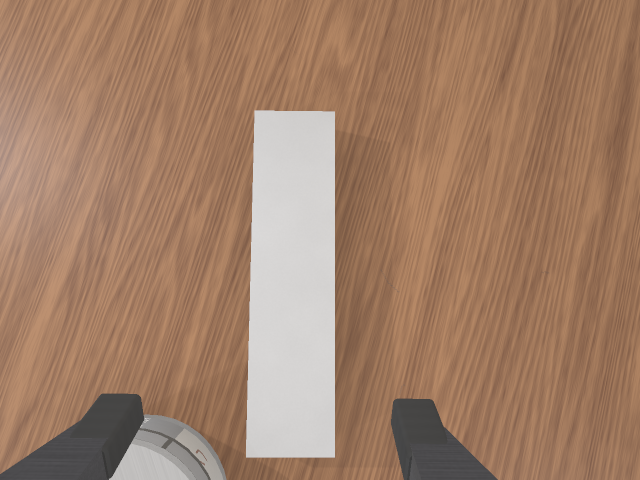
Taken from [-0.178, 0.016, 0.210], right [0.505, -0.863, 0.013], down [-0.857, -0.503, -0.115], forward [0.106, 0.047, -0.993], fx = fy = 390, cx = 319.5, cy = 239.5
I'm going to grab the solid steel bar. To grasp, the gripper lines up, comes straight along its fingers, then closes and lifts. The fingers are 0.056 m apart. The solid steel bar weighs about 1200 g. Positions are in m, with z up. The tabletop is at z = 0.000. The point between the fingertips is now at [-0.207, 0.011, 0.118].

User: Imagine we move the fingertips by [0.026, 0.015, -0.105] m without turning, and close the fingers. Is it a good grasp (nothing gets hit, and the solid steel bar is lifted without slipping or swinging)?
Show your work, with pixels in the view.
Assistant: Open fingertips: [237, 280] and [348, 282]
Their height above the table: 0.013 m
Way in: clear.
The fingers overlap it by 0.012 m from their tips.
Width at the pads: 0.040 m
Once gripped, the pads press on it head-on.
Weight: about 1200 g
Center of mass: [293, 275]
The pads can hold that.
Answer: Yes.
